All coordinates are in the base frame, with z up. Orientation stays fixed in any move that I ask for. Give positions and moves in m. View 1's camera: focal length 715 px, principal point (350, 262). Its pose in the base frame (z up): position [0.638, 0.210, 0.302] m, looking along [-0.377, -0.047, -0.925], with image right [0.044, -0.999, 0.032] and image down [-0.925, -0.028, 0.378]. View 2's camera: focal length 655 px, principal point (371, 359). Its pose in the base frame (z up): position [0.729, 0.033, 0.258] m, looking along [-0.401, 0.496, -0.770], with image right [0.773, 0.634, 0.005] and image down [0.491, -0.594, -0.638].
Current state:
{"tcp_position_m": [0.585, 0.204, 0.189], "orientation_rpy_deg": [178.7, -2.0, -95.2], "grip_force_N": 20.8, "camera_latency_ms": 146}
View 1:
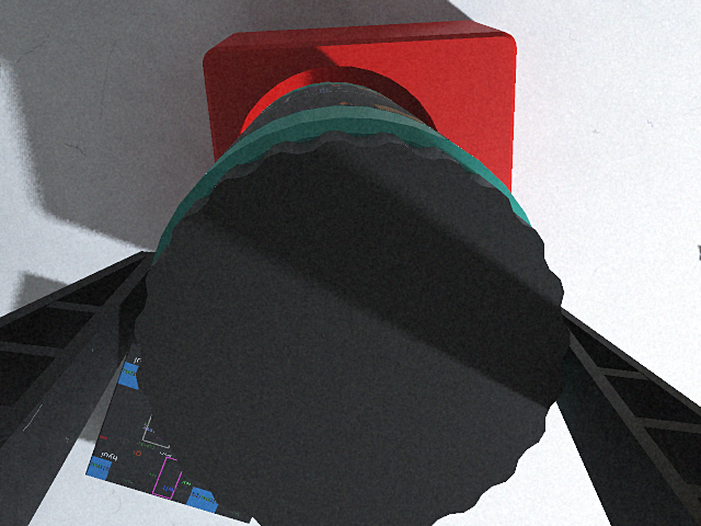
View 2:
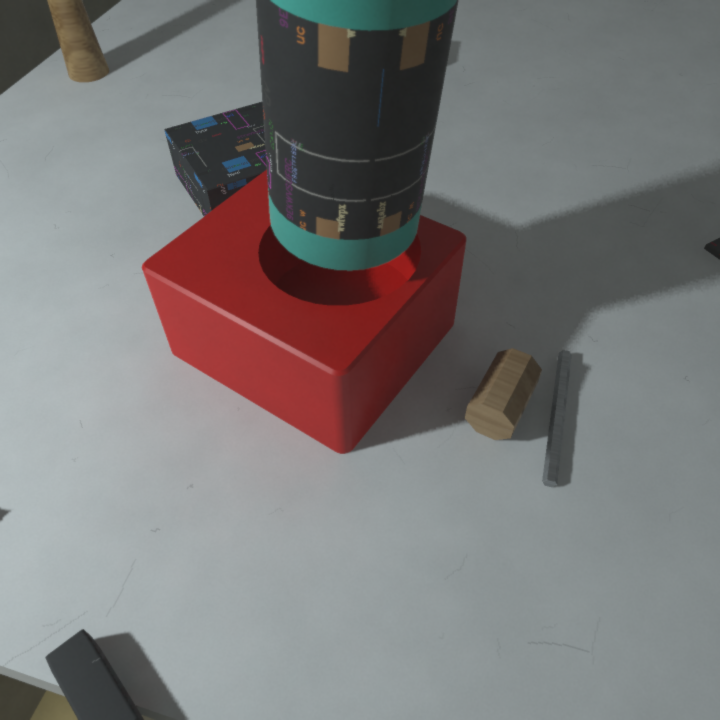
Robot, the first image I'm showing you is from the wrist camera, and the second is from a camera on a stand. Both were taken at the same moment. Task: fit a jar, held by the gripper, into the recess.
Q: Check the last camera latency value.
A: 146 ms

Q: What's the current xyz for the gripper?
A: [0.585, 0.204, 0.189]

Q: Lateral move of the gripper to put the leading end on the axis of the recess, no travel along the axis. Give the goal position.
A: [0.583, 0.202, 0.189]
